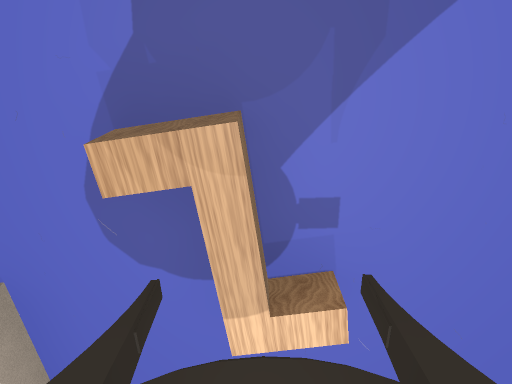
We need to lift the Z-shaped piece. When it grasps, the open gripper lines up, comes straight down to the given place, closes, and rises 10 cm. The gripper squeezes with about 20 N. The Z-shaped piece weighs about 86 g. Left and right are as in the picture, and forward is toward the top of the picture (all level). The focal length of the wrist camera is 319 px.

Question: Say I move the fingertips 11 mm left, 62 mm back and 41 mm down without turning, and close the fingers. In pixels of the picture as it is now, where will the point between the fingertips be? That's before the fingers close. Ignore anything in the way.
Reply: (239, 326)

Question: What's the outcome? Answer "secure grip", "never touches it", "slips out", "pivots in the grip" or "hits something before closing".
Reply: hits something before closing
